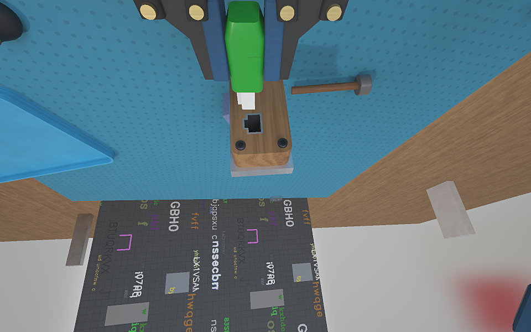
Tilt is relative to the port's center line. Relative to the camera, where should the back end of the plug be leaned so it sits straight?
Away from the camera
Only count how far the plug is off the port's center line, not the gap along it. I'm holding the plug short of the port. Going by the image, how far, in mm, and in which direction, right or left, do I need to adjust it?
2.6 mm, right
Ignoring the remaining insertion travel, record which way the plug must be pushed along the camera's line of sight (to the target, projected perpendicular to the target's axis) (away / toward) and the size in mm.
Toward, 2.7 mm
